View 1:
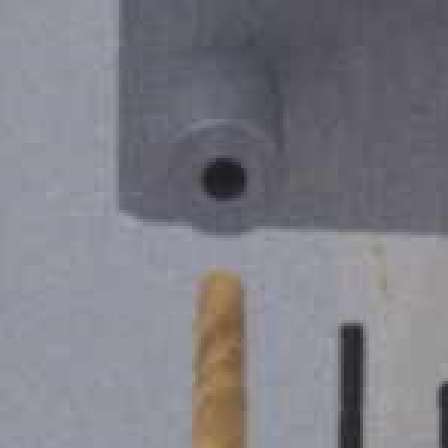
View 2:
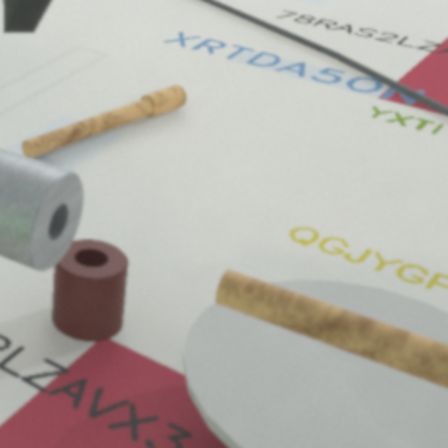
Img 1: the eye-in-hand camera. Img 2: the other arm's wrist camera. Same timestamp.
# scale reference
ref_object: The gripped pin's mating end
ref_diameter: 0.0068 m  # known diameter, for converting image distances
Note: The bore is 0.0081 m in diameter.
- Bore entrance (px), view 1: x=224, y=179
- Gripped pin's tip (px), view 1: x=221, y=291
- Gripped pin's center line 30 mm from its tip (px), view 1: x=220, y=400
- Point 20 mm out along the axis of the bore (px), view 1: x=224, y=230
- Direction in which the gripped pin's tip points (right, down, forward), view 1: [-0.02, -0.46, 0.89]
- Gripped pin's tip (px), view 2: x=223, y=286
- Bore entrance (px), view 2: x=58, y=222
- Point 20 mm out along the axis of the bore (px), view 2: x=148, y=253
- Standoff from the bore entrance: 0.0359 m
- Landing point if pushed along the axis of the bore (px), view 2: x=52, y=226
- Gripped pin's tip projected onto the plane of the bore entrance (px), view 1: x=222, y=192
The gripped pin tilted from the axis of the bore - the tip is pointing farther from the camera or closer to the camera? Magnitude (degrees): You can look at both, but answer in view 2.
0°
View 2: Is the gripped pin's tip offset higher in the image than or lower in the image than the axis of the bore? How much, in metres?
Lower, 0.0012 m
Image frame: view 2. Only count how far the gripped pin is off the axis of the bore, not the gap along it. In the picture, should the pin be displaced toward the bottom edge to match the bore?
No
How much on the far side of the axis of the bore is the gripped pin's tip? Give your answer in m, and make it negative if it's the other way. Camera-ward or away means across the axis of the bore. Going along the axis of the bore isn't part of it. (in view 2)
-0.0020
